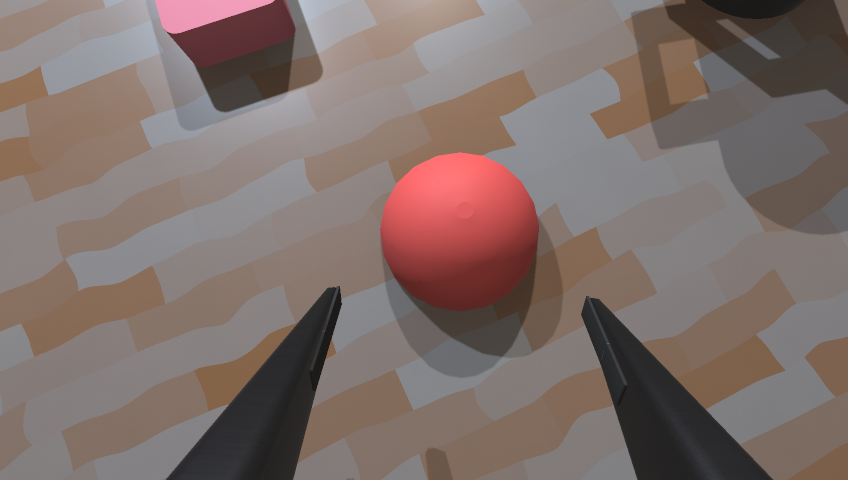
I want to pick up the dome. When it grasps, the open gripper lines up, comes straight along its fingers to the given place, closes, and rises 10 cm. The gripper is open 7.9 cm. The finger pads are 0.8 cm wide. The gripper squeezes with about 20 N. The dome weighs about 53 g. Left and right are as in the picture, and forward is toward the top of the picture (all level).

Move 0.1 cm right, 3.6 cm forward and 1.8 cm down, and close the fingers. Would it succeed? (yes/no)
no

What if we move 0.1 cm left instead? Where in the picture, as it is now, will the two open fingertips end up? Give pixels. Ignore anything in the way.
[339, 295] and [581, 305]

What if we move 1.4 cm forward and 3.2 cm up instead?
[319, 229] and [621, 241]
